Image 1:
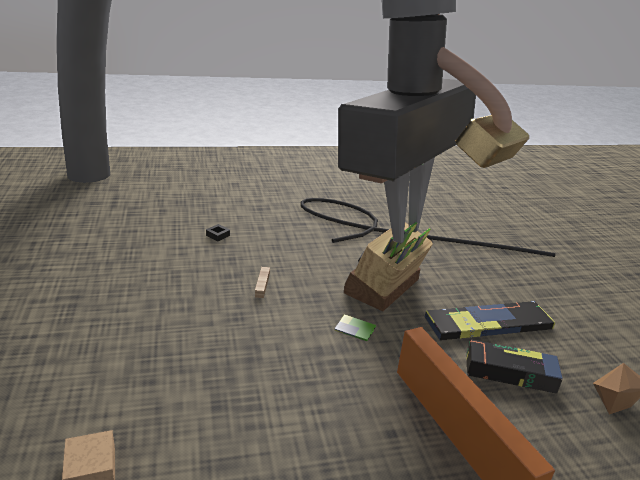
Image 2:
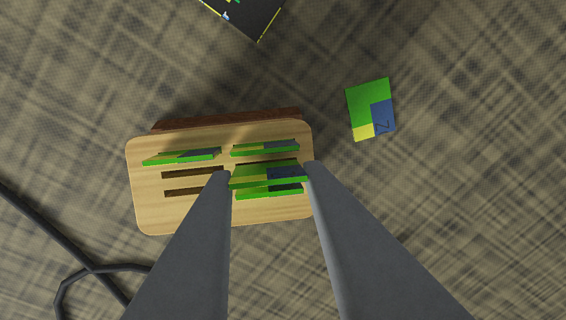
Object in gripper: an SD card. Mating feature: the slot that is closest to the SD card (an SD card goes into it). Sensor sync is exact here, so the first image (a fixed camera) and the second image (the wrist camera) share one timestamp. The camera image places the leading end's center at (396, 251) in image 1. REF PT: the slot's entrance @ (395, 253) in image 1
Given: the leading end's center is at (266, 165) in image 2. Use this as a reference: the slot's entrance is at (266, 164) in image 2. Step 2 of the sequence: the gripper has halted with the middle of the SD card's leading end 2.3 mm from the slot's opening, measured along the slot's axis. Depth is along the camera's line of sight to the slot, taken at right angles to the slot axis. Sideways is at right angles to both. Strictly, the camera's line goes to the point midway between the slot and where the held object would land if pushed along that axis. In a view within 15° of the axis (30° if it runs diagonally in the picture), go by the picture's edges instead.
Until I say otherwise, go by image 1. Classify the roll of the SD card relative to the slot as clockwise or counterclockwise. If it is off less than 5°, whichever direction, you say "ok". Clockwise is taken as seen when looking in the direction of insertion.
ok

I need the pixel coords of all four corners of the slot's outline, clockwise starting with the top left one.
(388, 257), (400, 247), (403, 249), (390, 259)

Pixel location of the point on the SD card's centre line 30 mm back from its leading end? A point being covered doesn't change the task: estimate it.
(409, 228)

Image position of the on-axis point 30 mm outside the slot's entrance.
(409, 230)

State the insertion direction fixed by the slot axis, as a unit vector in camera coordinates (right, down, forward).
[-0.32, 0.73, 0.61]

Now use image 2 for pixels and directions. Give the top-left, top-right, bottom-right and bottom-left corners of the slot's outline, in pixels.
(235, 163), (296, 157), (297, 164), (235, 171)

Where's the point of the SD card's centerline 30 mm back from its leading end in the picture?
(268, 181)

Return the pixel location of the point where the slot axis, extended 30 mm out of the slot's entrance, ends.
(268, 179)

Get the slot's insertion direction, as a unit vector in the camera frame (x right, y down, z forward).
[-0.05, -0.13, 0.99]

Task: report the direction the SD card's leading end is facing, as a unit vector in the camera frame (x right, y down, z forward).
[-0.05, -0.13, 0.99]

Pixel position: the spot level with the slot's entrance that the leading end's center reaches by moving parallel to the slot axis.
(266, 164)

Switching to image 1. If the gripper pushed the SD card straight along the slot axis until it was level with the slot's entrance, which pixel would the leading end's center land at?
(395, 253)
